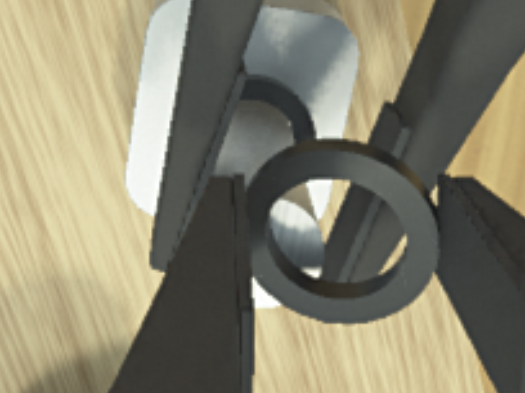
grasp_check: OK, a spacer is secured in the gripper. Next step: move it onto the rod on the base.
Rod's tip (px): (263, 253)
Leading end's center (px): (338, 225)
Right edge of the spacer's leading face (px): (438, 217)
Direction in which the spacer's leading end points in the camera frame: [0.24, -0.39, 0.89]
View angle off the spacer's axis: 32.2°
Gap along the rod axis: 7 mm
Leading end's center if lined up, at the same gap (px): (266, 273)
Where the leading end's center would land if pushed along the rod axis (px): (332, 208)
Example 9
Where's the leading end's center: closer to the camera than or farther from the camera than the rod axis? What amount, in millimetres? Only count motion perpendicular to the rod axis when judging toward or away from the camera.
Closer, 5 mm
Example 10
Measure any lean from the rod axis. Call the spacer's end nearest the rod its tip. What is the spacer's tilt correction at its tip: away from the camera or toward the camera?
The tip needs 3.0° away from the camera.
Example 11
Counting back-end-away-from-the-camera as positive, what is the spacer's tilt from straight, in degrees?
3.0 degrees
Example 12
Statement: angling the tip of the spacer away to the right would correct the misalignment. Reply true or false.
false
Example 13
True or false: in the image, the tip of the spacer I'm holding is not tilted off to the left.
True
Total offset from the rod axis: 14 mm
